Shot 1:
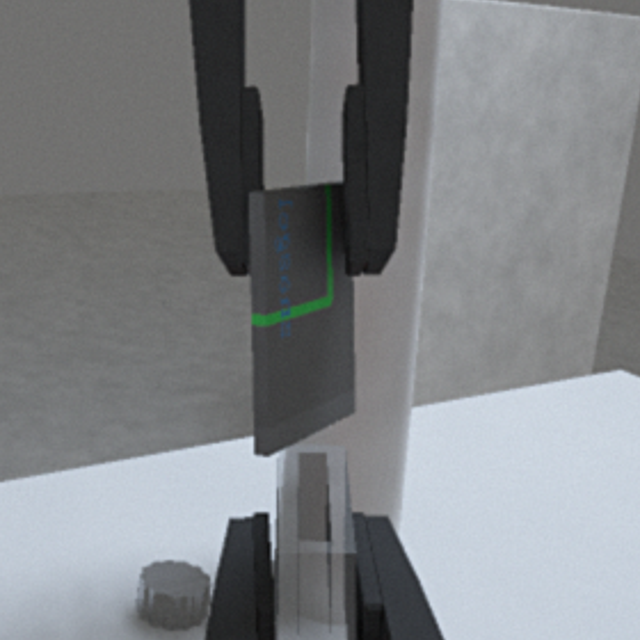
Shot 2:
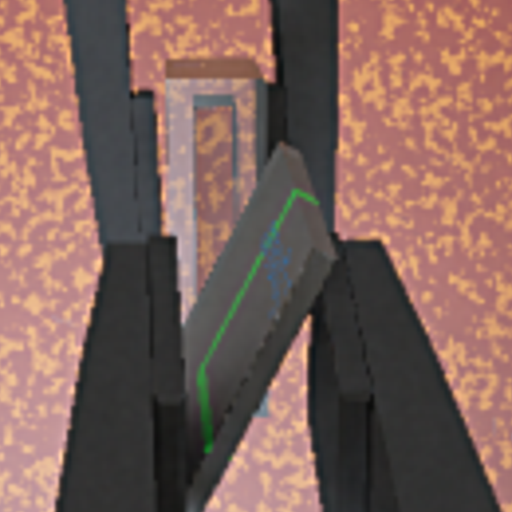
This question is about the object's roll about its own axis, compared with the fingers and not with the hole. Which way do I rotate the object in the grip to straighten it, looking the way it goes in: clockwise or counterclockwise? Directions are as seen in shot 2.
counterclockwise
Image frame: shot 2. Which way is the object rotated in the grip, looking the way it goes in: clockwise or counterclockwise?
clockwise
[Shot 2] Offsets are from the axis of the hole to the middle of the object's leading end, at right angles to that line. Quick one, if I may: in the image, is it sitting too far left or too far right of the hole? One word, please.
right
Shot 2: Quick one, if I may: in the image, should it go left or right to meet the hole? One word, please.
left
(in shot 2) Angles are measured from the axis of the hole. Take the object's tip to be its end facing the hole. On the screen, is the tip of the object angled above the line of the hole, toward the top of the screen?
Yes
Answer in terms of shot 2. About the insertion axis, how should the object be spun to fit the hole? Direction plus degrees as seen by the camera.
CCW 28.4°
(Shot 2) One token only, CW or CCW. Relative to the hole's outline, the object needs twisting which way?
CCW
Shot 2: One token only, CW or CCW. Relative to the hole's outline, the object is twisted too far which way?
CW
